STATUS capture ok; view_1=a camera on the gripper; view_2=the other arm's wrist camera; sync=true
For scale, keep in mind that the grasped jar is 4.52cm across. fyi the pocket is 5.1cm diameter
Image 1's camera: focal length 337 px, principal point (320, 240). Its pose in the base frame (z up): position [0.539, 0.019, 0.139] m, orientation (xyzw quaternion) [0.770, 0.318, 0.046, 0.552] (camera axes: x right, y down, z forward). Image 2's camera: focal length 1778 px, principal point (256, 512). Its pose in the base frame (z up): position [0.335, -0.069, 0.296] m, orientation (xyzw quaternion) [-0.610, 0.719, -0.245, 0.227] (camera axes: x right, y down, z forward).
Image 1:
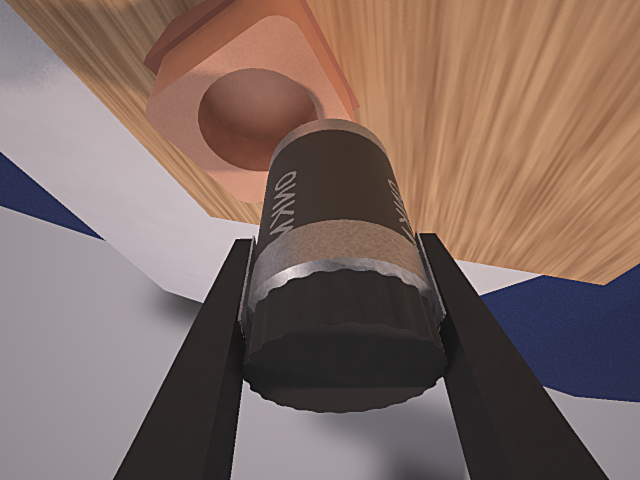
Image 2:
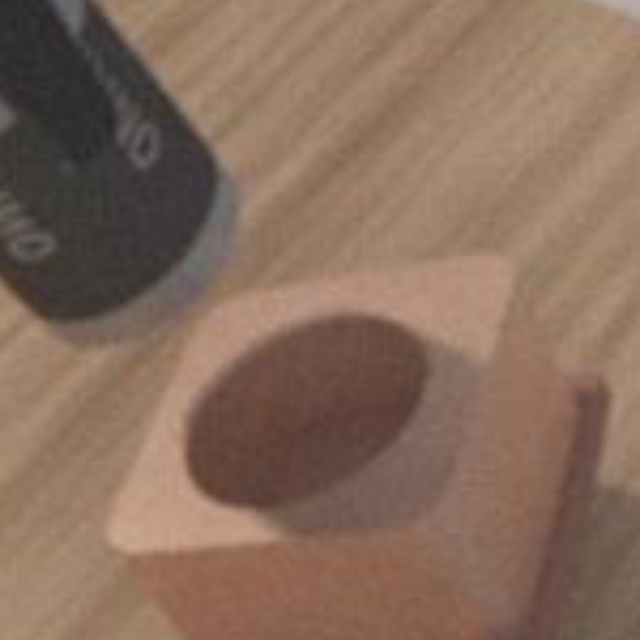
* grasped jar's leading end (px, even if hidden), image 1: (329, 173)
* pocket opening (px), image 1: (259, 127)
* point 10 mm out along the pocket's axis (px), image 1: (260, 141)
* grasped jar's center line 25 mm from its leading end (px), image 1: (332, 215)
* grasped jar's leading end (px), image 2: (142, 255)
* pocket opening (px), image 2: (303, 408)
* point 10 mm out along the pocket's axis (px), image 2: (280, 371)
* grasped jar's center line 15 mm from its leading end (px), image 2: (98, 205)
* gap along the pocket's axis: 32.7 mm
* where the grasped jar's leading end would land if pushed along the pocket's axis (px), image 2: (220, 377)
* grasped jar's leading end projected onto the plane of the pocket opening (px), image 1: (320, 122)

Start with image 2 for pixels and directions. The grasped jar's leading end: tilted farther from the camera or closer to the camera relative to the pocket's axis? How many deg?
8.3 deg farther

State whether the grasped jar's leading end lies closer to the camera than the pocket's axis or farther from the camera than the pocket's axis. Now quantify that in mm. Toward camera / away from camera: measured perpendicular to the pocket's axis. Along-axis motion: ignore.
24.1 mm farther

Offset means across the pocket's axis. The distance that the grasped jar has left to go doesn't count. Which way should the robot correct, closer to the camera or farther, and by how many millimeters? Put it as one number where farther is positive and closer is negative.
-24.1 mm

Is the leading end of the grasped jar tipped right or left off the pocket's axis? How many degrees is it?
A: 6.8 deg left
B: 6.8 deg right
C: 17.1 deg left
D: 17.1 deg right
B

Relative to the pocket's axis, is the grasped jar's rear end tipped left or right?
left
